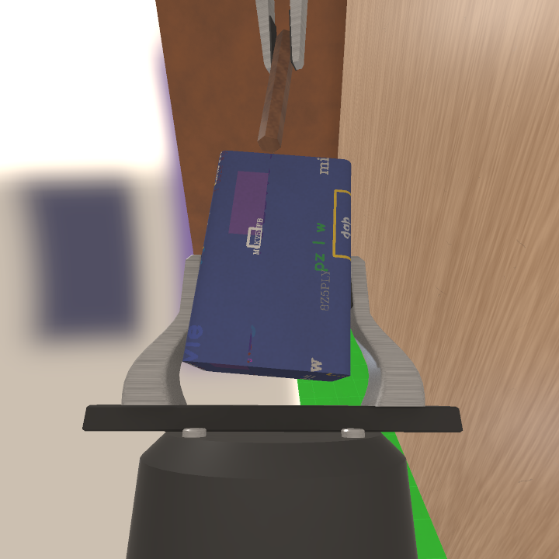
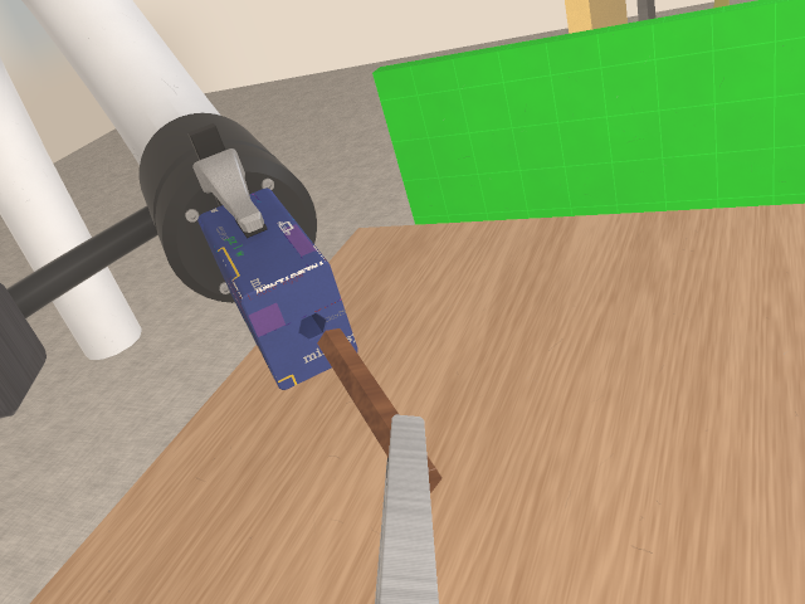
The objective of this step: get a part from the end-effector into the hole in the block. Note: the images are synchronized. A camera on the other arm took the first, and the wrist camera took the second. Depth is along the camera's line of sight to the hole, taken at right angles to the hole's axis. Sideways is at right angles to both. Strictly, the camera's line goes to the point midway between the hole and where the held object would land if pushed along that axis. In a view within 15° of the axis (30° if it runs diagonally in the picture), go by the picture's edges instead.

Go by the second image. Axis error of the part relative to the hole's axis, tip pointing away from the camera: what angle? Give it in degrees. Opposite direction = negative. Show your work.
If it were straight, the part would be seen about 39° from end-on
It's seen about 41° from end-on
Its rear end leans 41 - 39 = 2° farther from the camera, so its tip points closer to the camera
Answer: -2
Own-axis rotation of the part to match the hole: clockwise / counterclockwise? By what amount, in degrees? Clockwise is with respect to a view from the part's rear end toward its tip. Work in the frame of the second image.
Counterclockwise, 19 deg
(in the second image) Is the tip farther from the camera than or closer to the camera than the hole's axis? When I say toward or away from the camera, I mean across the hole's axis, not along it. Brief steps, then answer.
The second image: tip at (331, 340), hole at (313, 327)
The first image: tip at (269, 144), hole at (286, 189)
Let g be the gap along the axis, d the offset away from the second image's camera, and s the offset to the right in the second image
s ≈ 2.5 mm
In the second image it looks 6.1 mm out along the axis: 0.61 g + 0.79 d - 0.01 s = 6.1
In the first image it looks 15.4 mm out along the axis: 0.81 g - 0.1 d - 0.58 s = 15.4
Solving: g = 19.9 mm, d = -7.6 mm
Answer: Closer
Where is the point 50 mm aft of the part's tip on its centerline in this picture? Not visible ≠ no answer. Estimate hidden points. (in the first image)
(284, 53)
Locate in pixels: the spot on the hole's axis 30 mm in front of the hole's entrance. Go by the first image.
(292, 123)
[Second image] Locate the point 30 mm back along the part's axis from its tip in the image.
(374, 405)
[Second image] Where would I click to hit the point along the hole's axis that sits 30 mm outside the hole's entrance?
(348, 381)
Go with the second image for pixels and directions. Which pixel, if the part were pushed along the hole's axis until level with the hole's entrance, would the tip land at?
(308, 306)
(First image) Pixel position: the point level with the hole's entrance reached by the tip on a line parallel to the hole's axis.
(263, 189)
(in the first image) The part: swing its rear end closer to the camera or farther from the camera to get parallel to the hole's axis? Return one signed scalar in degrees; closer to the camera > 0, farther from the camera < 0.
0
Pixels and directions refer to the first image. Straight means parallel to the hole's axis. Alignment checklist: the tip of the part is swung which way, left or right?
left
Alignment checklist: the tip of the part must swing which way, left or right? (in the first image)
right
